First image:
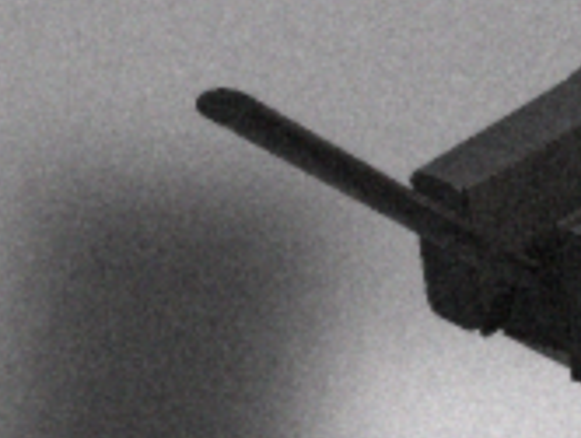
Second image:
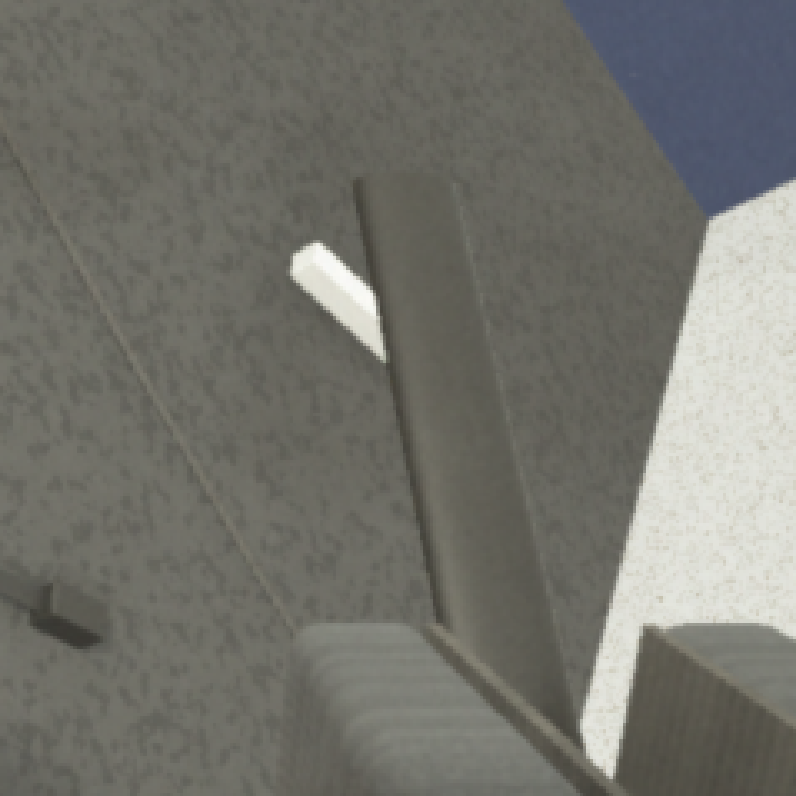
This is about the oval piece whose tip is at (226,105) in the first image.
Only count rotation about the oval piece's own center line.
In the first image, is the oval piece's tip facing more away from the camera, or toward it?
Toward

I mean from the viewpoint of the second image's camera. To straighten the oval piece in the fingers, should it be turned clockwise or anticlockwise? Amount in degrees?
Anticlockwise, 7°
